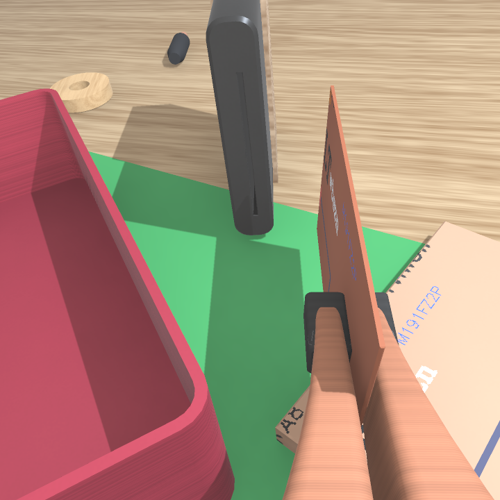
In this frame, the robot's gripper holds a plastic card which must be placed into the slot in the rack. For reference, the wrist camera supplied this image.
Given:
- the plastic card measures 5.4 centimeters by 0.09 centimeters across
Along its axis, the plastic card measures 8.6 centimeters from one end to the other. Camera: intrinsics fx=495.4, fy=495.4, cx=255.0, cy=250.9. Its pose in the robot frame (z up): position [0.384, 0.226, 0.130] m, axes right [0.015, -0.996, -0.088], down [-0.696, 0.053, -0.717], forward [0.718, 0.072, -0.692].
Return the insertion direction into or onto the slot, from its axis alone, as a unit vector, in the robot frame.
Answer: [1.00, 0.00, 0.00]

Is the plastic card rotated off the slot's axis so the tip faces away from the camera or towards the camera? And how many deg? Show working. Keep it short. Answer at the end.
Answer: Tip at [324, 165]
50 mm back along its center line: [340, 285]
If it were straight, that would be at [341, 282]
The difference has a component of 3.0 px away from the camera
At about 2.74 px/mm, that's 3.0 / 2.74 = 1.1 mm
Its back end leans asin(1.1 / 50) = 1° that way, so its tip points towards the camera
Answer: towards, 1°

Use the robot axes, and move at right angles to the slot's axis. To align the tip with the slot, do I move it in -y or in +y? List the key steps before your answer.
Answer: Move right ≈ -24.3 mm, along [0.00, -1.00, 0.00]
Move away from the camera ≈ -0.8 mm, along [0.00, 0.00, -1.00]
y: -24.3 × -1.0 + -0.8 × 0.0 = 24.3 mm
Answer: +y

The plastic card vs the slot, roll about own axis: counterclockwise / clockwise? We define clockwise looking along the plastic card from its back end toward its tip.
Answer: clockwise

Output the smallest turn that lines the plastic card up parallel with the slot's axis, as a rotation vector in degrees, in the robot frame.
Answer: [0, 1, 0]
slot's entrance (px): [248, 152]
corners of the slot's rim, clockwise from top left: [237, 75], [242, 75], [257, 213], [253, 213]
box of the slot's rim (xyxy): [237, 75, 257, 213]
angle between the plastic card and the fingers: 0°
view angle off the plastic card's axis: 36°
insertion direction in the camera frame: [0.01, -0.70, 0.72]
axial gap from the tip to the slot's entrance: 9.2 mm
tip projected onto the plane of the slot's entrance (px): [321, 149]
